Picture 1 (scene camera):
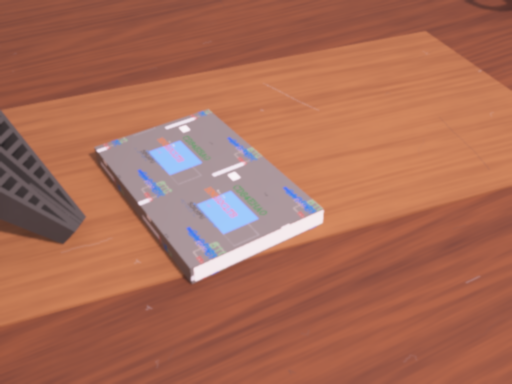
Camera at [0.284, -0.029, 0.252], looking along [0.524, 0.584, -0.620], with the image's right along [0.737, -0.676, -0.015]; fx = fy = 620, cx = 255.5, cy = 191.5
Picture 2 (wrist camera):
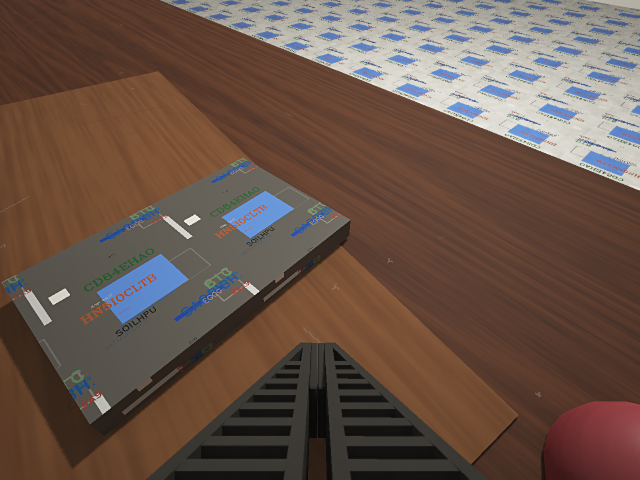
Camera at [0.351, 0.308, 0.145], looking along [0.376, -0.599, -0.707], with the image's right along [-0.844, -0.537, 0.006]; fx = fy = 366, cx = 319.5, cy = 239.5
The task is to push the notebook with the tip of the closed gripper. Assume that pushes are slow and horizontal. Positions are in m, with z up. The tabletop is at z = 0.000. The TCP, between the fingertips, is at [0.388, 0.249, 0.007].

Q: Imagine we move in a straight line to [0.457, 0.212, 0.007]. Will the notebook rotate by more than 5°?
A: Yes.

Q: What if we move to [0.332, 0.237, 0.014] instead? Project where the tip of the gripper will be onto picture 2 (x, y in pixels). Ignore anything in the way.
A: [474, 405]
